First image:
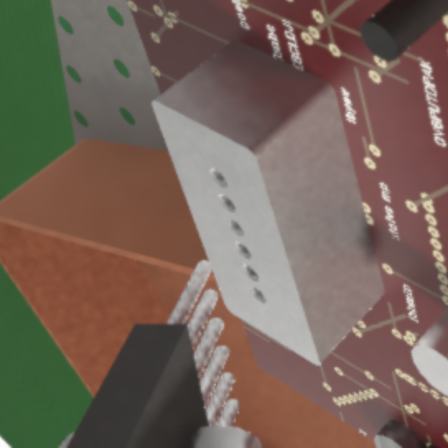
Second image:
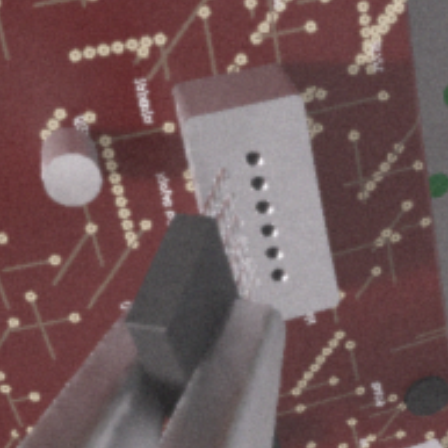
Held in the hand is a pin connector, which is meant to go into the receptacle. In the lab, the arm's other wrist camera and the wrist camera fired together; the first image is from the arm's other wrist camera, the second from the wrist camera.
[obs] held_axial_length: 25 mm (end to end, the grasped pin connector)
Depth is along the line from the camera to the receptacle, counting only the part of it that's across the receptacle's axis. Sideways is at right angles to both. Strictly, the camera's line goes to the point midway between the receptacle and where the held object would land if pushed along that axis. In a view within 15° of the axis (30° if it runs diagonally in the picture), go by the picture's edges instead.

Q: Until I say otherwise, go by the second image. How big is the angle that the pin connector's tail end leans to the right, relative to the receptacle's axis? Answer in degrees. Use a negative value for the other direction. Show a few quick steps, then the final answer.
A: Leading end at [241, 230]
20 mm back along its center line: [190, 361]
If it were straight, that would be at [285, 330]
The difference has a component of 101.3 px to the left
At about 9.63 px/mm, that's 101.3 / 9.63 = 10.5 mm
Its tail end leans asin(10.5 / 20) = 32° that way, so its leading end points to the right
=> -32
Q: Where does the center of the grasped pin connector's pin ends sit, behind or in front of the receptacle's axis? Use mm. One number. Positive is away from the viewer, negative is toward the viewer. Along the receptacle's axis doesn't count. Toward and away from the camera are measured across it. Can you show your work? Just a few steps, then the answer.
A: The second image: leading end at [241, 230], receptacle at [265, 219]
The first image: leading end at [219, 337], receptacle at [239, 239]
Let g be the gap along the axis, d the offset away from the second image's camera, and s the offset to the right in the second image
s ≈ -3.2 mm
In the second image it looks 0.0 mm out along the axis: 0.55 g + 0.84 d + 0.02 s = 0.0
In the first image it looks 7.0 mm out along the axis: 0.94 g - 0.22 d + 0.26 s = 7.0
Solving: g = 7.2 mm, d = -4.7 mm
=> -4.7
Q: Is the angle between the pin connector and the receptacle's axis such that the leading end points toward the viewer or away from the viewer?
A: toward
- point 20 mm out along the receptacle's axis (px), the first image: [65, 399]
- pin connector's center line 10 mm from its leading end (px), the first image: [179, 424]
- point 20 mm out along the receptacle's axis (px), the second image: [310, 311]
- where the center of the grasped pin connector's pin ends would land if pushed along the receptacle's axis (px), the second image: [228, 199]
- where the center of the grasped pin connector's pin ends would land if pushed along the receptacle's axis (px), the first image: [275, 281]
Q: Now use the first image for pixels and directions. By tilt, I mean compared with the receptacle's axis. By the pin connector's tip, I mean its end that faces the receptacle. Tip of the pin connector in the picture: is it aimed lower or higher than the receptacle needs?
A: higher
